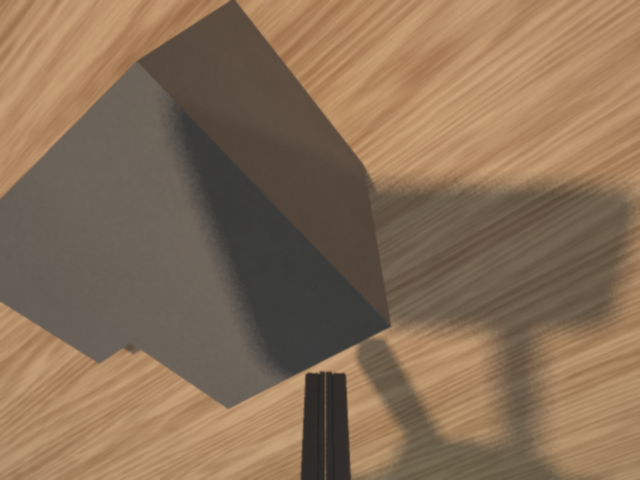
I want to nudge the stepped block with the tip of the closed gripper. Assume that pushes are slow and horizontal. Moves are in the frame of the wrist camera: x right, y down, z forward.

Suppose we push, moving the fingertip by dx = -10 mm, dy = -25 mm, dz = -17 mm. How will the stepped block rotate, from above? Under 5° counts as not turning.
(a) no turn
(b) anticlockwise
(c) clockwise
b
